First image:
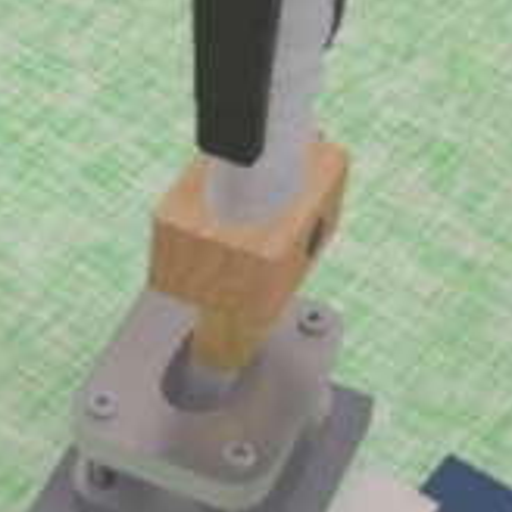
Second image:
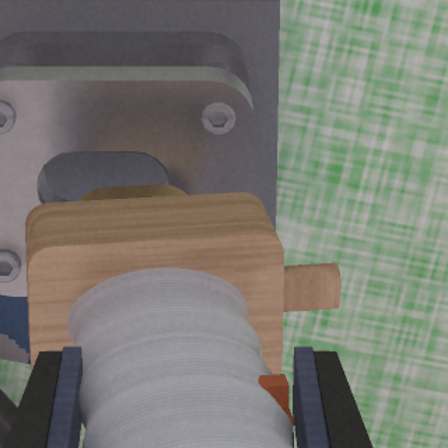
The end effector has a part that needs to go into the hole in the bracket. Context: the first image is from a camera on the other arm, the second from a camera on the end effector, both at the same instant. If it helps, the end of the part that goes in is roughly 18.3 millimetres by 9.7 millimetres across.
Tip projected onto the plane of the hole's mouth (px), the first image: (230, 355)
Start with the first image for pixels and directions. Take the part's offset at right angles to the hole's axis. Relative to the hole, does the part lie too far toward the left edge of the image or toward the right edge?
It lies too far toward the right edge.
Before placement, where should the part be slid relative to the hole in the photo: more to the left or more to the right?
It should be slid more to the left.
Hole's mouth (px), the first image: (204, 367)
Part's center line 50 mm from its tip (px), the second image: (176, 395)
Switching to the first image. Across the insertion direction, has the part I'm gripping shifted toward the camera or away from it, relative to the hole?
It has shifted away from the camera.
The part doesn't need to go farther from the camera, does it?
No, it doesn't.
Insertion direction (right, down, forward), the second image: [0.00, -0.28, 0.96]
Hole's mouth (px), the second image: (104, 187)
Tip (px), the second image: (132, 214)
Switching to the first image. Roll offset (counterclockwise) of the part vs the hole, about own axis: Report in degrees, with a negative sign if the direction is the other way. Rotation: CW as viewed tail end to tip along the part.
0
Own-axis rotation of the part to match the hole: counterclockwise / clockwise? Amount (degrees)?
0 degrees
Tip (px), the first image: (231, 339)
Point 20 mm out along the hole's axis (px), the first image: (210, 284)
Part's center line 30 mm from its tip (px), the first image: (253, 192)
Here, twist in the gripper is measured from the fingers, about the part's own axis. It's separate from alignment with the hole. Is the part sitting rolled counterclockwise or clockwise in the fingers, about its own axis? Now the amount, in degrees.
0 degrees
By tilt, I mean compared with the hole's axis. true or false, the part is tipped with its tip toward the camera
true
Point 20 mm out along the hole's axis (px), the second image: (95, 245)
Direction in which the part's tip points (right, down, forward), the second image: [-0.14, -0.28, 0.95]
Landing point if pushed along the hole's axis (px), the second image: (133, 203)
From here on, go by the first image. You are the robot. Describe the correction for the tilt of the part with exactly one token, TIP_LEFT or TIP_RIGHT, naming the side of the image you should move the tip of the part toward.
TIP_RIGHT
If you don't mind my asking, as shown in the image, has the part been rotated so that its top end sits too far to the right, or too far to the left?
Its top end sits 3° too far to the right.
